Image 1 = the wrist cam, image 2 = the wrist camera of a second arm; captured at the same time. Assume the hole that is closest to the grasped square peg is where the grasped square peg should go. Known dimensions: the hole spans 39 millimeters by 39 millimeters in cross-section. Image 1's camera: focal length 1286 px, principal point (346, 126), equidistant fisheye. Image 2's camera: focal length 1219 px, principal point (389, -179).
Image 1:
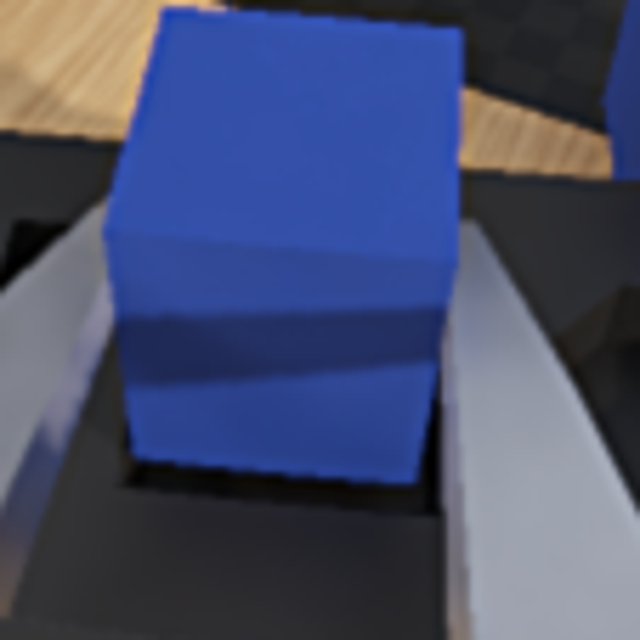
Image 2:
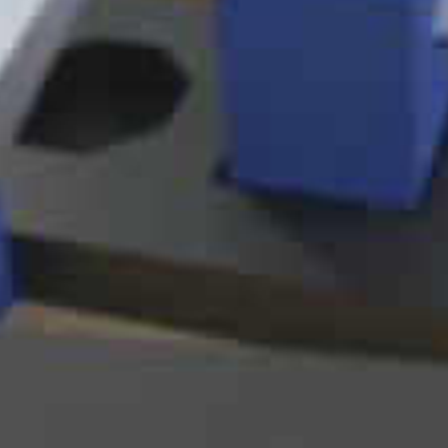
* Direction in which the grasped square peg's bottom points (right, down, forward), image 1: [-0.06, 0.71, 0.71]
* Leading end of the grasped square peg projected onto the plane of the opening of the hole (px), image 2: (346, 135)
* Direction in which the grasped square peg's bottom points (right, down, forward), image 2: [0.02, 0.92, 0.40]
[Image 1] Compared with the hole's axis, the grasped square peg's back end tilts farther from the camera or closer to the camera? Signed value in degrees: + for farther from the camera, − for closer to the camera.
0
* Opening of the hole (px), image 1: (292, 370)
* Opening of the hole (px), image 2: (344, 130)
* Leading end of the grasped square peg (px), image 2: (346, 134)
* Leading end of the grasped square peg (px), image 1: (287, 358)
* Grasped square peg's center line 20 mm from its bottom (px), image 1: (290, 266)
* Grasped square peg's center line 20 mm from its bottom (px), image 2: (343, 46)
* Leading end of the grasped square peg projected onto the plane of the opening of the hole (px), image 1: (287, 360)
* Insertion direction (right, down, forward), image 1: [-0.04, 0.70, 0.71]
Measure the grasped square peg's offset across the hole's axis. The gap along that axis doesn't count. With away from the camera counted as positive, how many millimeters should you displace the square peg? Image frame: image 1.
-1.6 mm
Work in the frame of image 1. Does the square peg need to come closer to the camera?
Yes.
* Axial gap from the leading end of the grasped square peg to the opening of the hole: 0.4 mm
